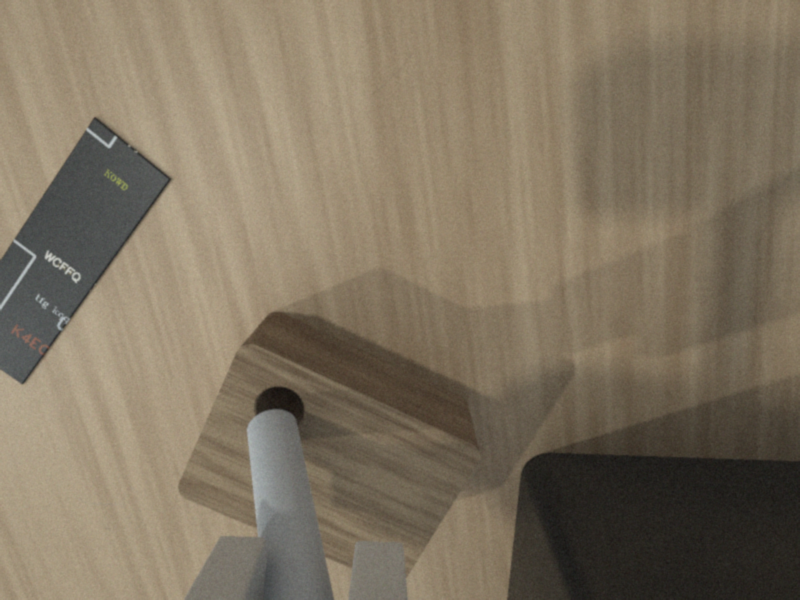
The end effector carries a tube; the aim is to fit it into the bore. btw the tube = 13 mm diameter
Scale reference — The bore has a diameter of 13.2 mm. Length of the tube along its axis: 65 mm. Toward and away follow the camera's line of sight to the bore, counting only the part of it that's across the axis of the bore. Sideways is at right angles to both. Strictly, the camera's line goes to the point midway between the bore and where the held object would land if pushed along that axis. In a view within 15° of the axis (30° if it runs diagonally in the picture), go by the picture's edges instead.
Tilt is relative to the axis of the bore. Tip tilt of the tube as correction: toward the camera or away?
As correction, the tip should be tilted 7° away from the camera.
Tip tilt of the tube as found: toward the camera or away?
As found, the tip is tilted 7° toward the camera.
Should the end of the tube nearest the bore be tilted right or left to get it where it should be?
right
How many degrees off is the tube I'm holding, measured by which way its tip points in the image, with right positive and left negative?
-24°
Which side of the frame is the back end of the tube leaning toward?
Right
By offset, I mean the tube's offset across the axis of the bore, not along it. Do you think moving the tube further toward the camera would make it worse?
No
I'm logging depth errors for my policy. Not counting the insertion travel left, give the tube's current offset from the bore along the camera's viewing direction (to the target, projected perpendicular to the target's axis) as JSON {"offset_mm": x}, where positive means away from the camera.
{"offset_mm": 4.2}
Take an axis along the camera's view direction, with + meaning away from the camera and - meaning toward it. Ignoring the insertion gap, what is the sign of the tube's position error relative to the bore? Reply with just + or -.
+
